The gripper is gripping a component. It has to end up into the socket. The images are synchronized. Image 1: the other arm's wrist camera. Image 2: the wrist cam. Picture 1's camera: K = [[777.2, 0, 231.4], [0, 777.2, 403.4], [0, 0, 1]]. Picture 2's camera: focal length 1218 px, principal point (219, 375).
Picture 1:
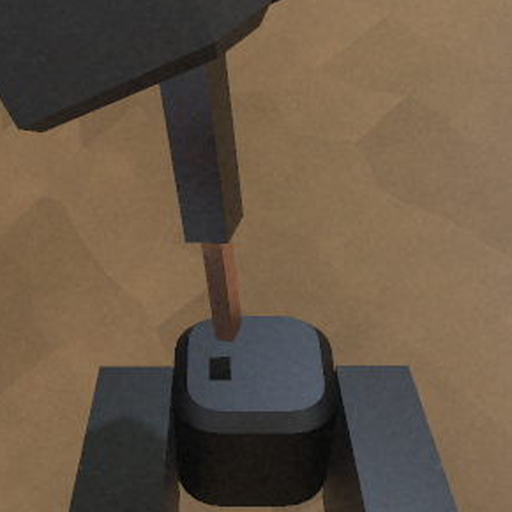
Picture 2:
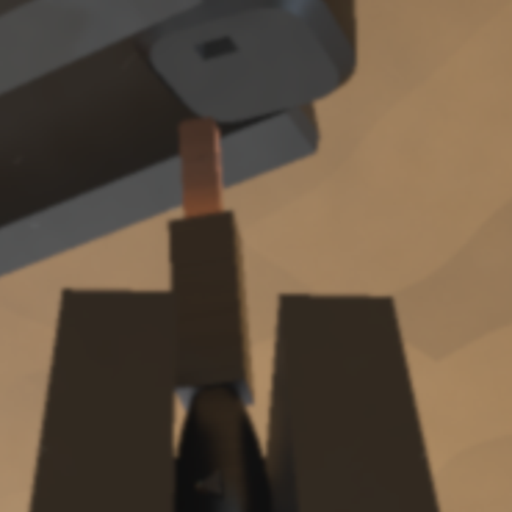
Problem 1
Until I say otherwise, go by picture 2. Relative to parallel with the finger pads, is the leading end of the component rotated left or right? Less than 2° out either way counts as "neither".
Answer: left

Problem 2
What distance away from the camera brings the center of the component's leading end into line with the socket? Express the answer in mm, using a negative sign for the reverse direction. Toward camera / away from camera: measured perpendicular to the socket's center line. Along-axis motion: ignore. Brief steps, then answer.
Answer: Picture 2: leading end at (198, 124), socket at (216, 48)
Picture 1: leading end at (229, 334), socket at (219, 368)
Let g be the gap along the axis, d the offset away from picture 2's camera, and s the offset to the right in picture 2
s ≈ -1.5 mm
In picture 2 it looks 7.4 mm out along the axis: 0.8 g + 0.6 d = 7.4
In picture 1 it looks 1.1 mm across the axis (right is positive): 0.89 d + 0.46 s = 1.1
Solving: g = 7.7 mm, d = 2.0 mm
=> -2.0

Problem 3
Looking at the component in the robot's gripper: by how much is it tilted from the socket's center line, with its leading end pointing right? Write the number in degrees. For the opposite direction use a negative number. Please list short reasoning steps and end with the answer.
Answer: Leading end at (198, 124)
30 mm back along its center line: (214, 382)
If it were straight, that would be at (189, 406)
The difference has a component of 24.3 px right
At about 11.24 px/mm, that's 24.3 / 11.24 = 2.2 mm
Its tail end leans asin(2.2 / 30) = 4° that way, so its leading end points left
=> -4

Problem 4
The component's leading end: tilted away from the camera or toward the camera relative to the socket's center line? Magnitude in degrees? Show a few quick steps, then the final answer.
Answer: If it were straight, the component would be seen about 57° from end-on
It's seen about 47° from end-on
Its tail end leans 57 - 47 = 10° toward the camera, so its leading end points away from the camera
=> 10° away

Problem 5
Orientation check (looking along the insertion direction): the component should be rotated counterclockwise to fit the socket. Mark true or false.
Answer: True

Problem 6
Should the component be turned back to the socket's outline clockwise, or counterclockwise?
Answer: counterclockwise

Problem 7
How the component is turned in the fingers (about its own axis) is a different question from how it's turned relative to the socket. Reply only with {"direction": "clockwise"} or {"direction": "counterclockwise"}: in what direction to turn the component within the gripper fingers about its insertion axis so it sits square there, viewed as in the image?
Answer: {"direction": "clockwise"}

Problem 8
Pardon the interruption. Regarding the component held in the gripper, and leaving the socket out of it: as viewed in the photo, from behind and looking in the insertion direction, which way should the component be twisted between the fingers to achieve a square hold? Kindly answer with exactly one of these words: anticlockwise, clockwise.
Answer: clockwise

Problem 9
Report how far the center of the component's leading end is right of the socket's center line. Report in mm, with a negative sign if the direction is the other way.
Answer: -1.5
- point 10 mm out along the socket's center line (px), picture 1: (219, 305)
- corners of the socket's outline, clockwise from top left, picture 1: (209, 357), (230, 357), (231, 380), (208, 380)
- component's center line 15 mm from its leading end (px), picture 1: (212, 212)
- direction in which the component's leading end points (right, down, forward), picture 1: [0.11, 0.77, 0.63]
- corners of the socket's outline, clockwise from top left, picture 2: (192, 45), (228, 35), (240, 50), (203, 60)
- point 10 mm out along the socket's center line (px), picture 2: (213, 133)
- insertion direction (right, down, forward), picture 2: [0.02, -0.93, 0.37]
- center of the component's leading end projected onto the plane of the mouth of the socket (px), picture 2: (200, 60)
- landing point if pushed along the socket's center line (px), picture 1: (229, 381)

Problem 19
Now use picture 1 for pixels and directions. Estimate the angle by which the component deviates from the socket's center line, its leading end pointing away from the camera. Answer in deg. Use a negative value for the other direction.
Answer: -8

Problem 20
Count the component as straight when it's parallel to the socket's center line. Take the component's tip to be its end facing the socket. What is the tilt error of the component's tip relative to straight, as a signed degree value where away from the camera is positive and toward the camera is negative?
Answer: -8°

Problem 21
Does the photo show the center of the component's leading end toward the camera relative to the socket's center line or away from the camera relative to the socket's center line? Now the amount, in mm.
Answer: 2.3 mm toward

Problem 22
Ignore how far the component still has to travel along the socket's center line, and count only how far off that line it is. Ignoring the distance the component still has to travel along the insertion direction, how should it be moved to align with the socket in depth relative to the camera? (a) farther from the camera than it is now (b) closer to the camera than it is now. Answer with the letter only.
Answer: a
